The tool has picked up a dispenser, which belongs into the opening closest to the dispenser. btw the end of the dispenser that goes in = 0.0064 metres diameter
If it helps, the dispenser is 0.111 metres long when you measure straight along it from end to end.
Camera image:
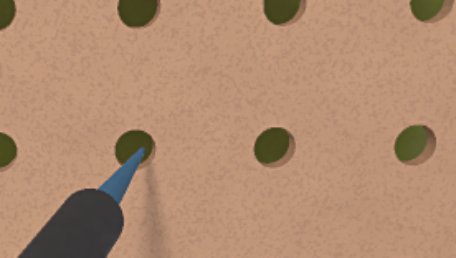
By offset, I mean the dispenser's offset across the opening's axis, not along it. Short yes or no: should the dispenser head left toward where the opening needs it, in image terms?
Yes

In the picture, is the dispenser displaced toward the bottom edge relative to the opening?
No

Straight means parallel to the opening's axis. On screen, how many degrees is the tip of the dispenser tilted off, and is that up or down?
4.6°, up

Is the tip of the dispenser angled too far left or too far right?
Too far right
